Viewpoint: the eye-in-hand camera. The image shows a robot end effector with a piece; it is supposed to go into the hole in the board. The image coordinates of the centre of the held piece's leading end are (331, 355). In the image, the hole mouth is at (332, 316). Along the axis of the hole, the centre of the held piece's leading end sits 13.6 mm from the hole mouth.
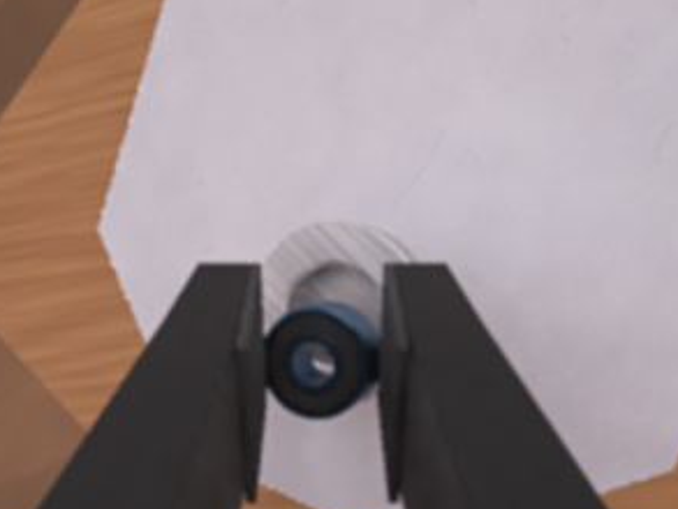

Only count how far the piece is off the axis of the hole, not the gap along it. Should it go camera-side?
No.
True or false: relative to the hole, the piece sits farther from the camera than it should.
False
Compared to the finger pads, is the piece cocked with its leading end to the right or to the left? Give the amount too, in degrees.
19° right
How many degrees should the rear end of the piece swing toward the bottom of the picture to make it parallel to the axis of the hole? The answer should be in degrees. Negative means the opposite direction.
-3
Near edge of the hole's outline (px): (379, 302)
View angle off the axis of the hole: 17°
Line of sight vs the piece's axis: 21°
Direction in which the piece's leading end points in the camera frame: [0.33, -0.17, 0.93]
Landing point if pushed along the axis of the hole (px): (354, 346)
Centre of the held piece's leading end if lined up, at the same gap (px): (307, 321)
